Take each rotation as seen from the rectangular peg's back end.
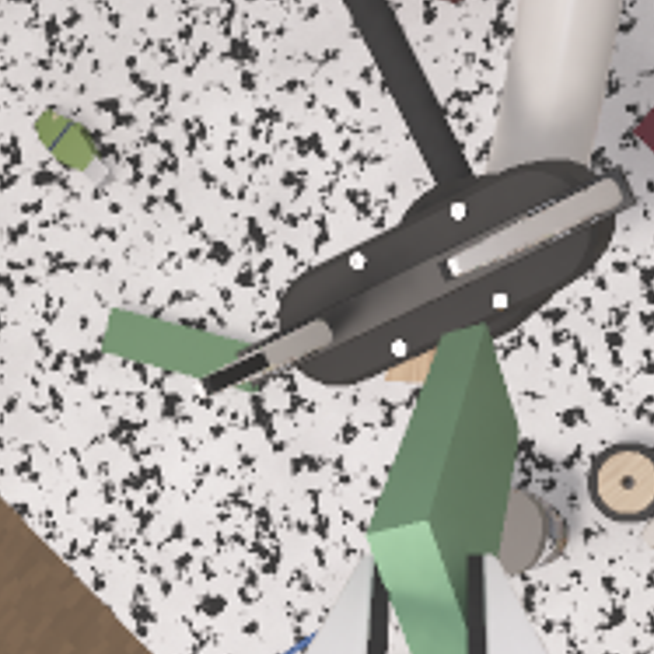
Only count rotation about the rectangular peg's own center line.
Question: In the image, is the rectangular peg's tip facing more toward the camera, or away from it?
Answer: away

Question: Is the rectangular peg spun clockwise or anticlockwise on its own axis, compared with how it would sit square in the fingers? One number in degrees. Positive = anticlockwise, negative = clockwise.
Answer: +17.9
